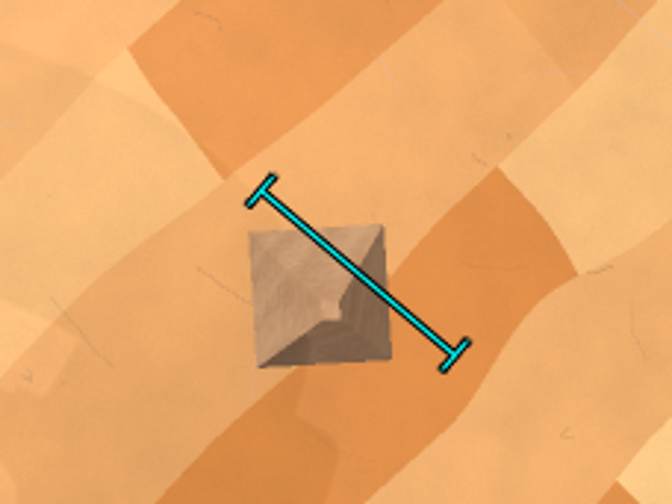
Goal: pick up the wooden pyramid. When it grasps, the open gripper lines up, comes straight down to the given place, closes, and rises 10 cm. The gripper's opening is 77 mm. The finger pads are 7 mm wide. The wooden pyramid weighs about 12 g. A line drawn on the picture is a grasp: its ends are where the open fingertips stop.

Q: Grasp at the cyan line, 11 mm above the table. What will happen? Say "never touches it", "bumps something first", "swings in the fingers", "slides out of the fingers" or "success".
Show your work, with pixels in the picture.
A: Open fingertips: (261, 190) and (454, 355)
Way in: clear.
The fingers overlap it by 12 mm from their tips.
They meet a corner or a slope.
That's too steep for friction to hold.
Answer: slides out of the fingers
